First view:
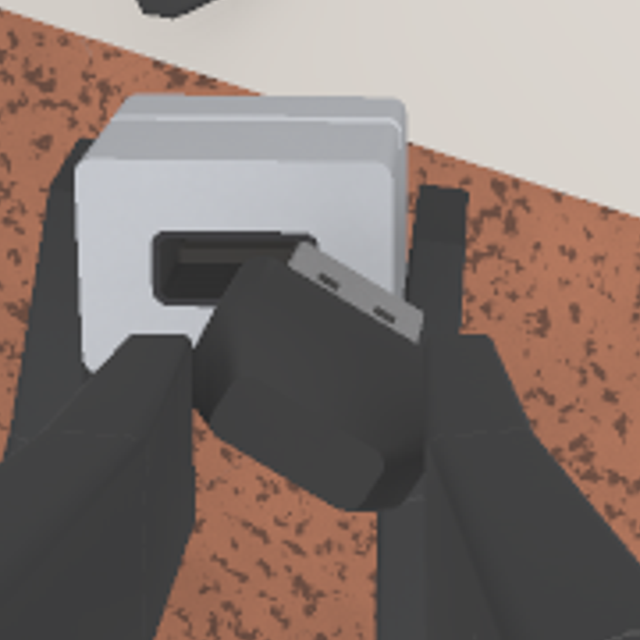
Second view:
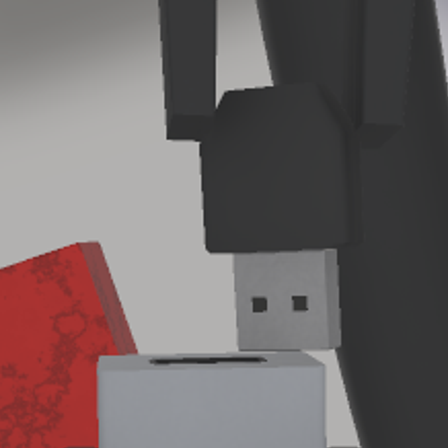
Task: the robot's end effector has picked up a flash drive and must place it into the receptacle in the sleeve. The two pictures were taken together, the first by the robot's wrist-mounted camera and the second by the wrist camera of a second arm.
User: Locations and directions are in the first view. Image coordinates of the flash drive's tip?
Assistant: (351,297)

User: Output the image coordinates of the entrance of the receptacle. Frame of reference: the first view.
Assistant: (235,269)

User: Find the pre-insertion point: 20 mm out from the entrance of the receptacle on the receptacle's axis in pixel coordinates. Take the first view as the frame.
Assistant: (200,353)

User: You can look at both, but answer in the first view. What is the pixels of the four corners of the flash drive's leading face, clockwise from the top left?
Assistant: (303,238), (426,313), (398,355), (276,281)

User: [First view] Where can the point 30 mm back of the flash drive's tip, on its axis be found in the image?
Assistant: (299,437)

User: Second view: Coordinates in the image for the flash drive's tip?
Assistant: (289,349)

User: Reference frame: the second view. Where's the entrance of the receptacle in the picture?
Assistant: (207,360)

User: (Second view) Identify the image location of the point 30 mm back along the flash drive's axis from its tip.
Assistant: (276,98)

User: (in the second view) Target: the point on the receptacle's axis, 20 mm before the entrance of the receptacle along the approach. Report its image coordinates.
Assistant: (205,195)

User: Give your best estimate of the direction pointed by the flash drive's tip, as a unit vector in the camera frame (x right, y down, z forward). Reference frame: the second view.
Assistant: [0.05, 0.99, 0.11]

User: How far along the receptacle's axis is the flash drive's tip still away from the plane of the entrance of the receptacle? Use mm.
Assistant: 1 mm

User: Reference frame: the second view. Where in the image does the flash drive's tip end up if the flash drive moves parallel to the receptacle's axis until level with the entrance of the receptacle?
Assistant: (289,360)

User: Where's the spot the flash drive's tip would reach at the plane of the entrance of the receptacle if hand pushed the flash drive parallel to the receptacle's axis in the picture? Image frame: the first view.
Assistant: (352,292)

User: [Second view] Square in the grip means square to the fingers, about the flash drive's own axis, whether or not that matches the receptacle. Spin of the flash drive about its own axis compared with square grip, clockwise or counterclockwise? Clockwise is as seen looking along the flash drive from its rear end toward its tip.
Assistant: clockwise

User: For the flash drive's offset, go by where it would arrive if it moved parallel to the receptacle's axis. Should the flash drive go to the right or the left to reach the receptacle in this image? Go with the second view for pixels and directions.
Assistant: The left

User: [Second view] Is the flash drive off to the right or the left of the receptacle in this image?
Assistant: The right

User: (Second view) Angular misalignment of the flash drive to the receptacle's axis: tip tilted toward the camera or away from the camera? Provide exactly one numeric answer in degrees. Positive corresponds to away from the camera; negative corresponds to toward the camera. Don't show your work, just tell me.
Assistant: 0.2

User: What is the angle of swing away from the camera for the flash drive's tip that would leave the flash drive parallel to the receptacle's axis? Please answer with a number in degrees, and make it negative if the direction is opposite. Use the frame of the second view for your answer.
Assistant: -0.2

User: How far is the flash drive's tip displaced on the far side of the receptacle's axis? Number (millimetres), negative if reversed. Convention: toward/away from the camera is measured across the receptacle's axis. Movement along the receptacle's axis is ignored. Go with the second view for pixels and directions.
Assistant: -1

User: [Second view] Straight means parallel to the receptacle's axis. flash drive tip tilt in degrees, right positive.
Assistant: 2.5

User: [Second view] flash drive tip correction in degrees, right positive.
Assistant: -2.5

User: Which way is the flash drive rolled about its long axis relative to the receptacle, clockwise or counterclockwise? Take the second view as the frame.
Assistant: clockwise

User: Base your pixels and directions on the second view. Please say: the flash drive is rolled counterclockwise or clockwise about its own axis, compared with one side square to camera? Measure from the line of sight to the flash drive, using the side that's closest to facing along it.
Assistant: clockwise
